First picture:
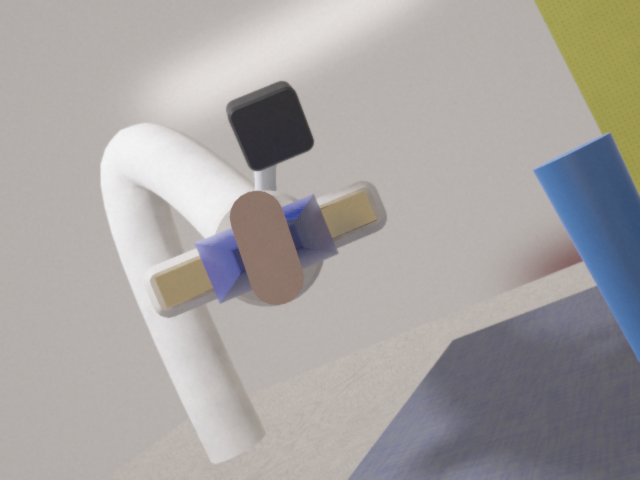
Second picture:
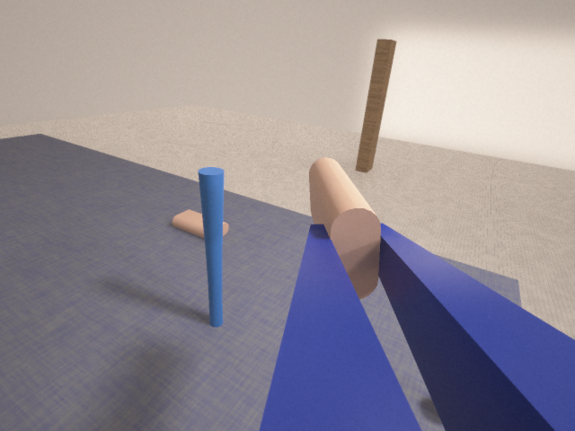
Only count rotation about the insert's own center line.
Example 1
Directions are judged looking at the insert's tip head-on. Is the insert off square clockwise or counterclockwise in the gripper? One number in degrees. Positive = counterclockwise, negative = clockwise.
-4.3
